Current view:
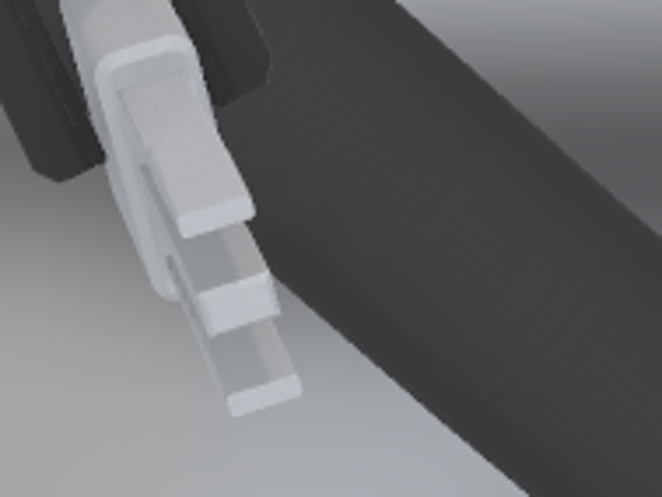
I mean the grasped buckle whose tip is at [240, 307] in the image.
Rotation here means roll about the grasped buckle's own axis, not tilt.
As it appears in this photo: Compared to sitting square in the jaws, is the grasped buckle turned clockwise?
yes
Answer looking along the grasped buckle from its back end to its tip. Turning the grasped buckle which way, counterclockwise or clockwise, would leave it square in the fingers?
clockwise
